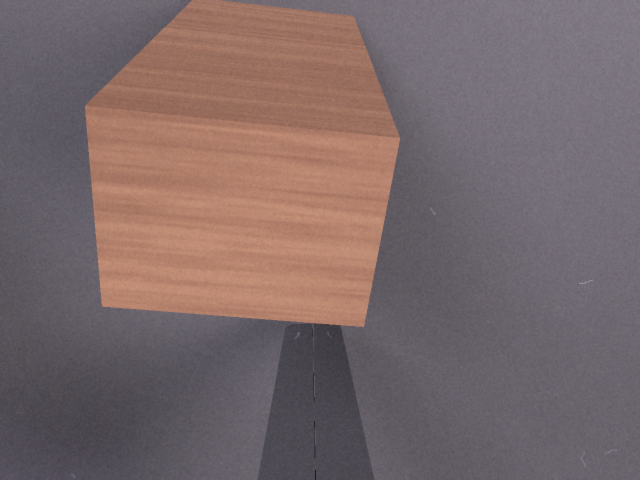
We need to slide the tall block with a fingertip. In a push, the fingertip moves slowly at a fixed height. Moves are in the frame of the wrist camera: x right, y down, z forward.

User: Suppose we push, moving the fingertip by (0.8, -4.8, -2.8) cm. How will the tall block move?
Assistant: It slides, and turns counterclockwise by about 15° (seen from above).

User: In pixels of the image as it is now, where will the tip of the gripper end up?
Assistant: (347, 126)
